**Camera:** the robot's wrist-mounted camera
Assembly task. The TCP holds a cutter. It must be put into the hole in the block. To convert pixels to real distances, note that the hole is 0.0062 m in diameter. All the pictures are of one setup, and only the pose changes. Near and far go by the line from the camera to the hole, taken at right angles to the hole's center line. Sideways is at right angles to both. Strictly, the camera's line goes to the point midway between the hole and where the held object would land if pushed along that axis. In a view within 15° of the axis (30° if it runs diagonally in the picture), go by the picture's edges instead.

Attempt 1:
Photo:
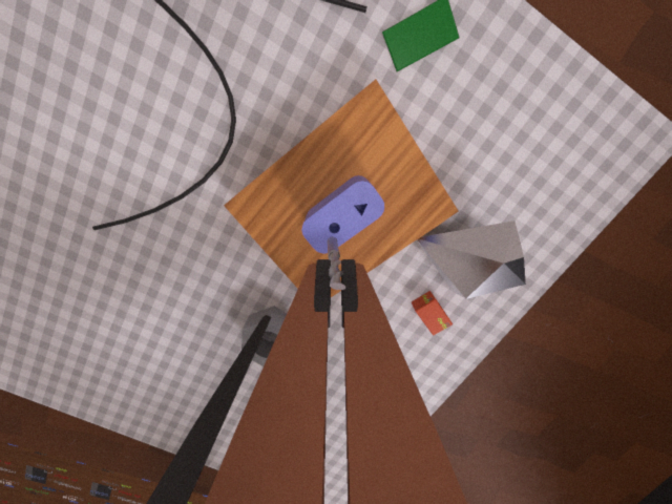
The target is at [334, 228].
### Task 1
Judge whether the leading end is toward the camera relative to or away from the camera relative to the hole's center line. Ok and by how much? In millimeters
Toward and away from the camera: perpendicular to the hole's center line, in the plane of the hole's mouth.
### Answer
0.8 mm away
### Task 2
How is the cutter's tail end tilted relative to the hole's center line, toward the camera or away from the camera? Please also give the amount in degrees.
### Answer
5° toward
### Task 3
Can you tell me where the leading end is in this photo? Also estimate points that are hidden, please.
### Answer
[332, 241]
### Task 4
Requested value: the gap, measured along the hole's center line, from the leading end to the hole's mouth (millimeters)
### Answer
20.9

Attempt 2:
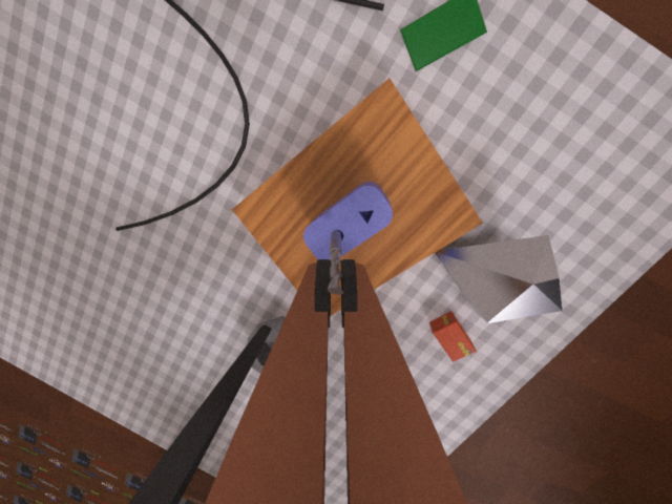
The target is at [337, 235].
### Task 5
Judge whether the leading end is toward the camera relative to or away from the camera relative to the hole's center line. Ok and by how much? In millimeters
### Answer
2.3 mm toward
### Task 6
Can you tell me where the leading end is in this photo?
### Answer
[335, 234]
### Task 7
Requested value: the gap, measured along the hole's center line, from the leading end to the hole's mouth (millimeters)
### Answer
8.0

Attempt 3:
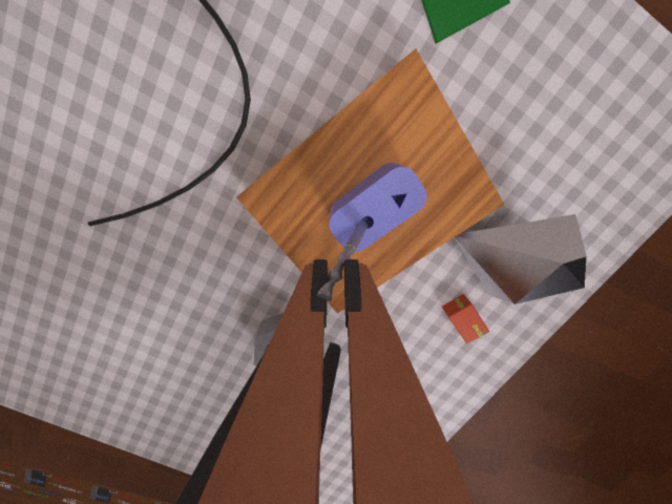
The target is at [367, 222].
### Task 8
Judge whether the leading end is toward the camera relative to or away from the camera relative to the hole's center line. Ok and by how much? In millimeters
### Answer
0.4 mm away
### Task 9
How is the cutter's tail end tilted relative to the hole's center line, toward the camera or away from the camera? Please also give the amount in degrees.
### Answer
2° away
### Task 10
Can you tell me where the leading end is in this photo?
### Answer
[362, 225]
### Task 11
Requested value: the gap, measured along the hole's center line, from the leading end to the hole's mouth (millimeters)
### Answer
0.8

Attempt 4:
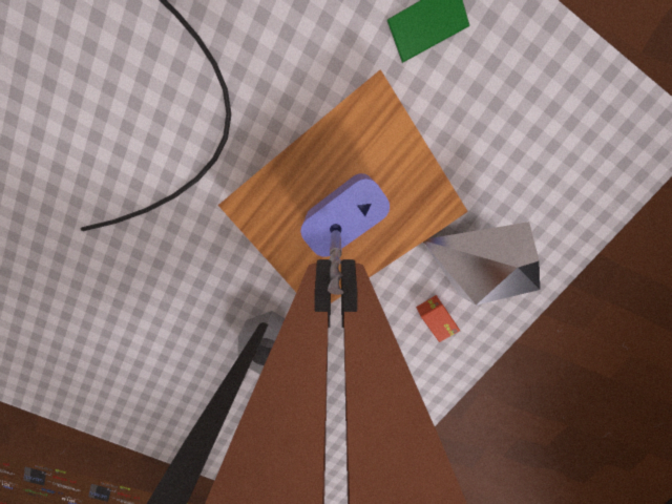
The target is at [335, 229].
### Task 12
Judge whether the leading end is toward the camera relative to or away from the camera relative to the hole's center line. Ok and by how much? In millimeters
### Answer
0.0 mm
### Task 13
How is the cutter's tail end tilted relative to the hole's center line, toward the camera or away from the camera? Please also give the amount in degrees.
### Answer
0°
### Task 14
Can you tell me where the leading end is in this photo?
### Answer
[335, 234]
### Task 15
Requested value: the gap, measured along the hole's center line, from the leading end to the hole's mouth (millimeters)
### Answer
9.4

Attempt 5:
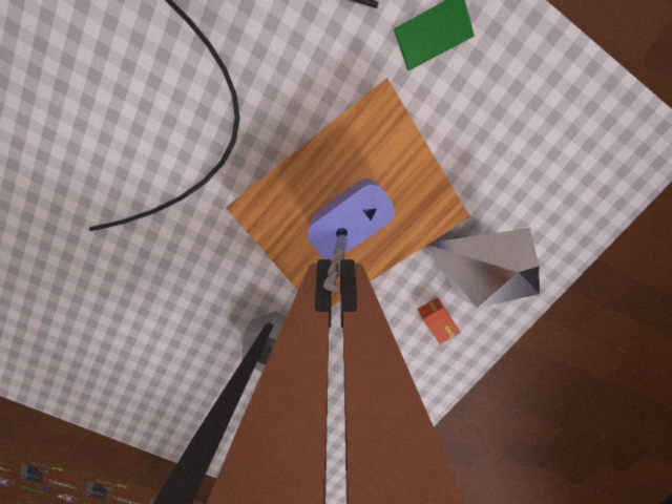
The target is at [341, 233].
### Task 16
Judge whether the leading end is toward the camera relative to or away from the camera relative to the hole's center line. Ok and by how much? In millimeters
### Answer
0.5 mm toward
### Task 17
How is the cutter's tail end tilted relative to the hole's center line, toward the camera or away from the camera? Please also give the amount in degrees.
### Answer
4° toward
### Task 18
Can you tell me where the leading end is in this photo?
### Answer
[342, 239]
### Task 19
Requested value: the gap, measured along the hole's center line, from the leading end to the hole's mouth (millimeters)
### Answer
12.7

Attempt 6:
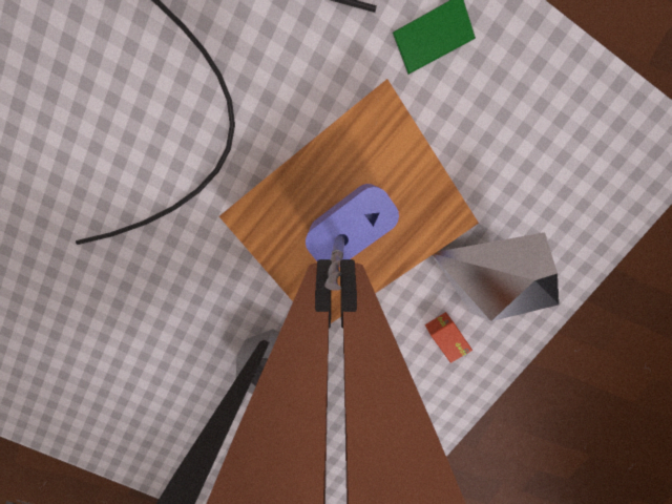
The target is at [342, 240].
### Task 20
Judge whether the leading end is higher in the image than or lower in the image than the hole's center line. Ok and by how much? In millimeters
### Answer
0.2 mm lower
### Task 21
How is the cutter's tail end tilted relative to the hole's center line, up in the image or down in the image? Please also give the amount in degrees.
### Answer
0°
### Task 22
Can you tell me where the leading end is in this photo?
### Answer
[339, 240]
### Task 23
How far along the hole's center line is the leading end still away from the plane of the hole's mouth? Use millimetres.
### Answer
Unclear when looking along the axis: about 0 to 13 mm. A side view would settle it.

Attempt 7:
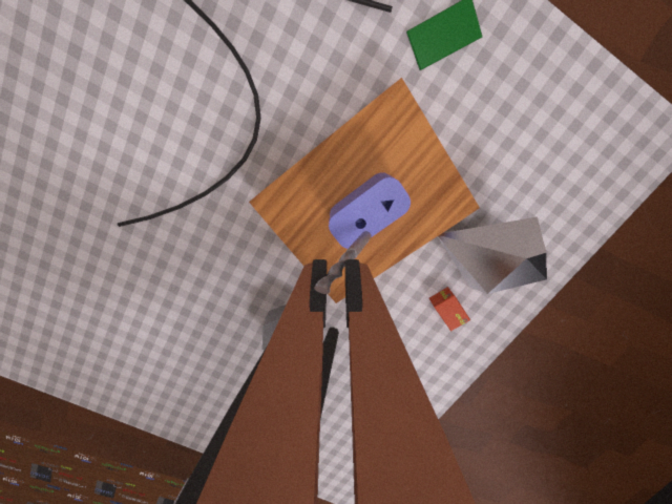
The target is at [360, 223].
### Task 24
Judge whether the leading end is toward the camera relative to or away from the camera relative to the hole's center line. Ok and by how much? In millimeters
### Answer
0.9 mm toward
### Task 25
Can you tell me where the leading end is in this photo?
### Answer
[366, 235]
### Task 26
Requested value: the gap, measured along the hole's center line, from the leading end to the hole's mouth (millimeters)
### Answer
26.7

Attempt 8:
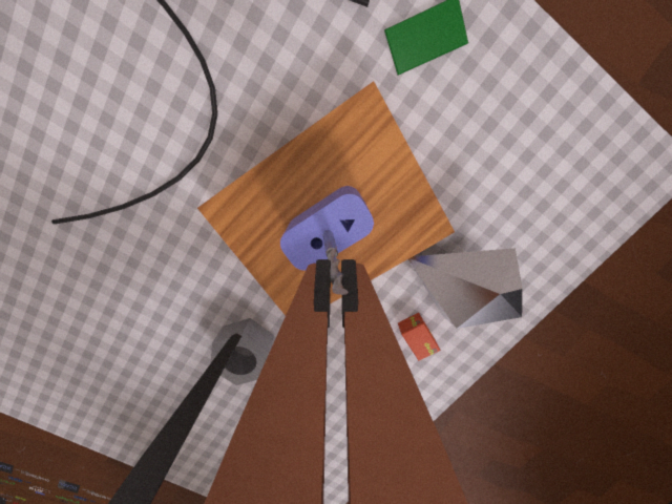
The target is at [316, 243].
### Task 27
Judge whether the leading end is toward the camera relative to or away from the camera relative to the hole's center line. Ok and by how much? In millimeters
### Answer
5.8 mm toward
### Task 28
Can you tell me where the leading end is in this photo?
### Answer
[328, 234]
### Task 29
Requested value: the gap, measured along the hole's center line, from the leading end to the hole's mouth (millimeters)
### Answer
1.5
